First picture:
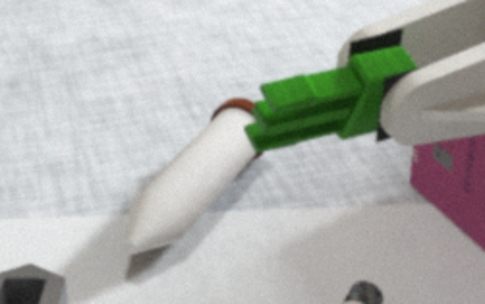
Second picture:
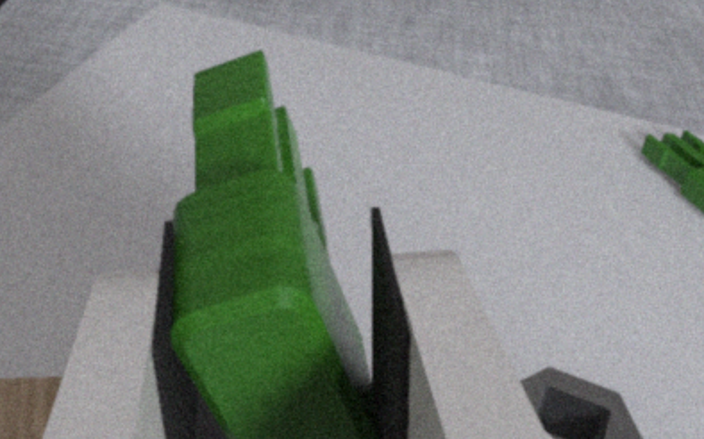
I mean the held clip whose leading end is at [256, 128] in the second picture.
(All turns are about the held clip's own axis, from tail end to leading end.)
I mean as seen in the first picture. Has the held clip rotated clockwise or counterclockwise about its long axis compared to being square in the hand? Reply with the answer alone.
Clockwise
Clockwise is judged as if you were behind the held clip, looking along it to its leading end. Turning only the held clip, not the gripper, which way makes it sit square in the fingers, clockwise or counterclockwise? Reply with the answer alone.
Clockwise
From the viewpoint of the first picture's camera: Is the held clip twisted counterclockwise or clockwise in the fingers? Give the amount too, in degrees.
17° clockwise
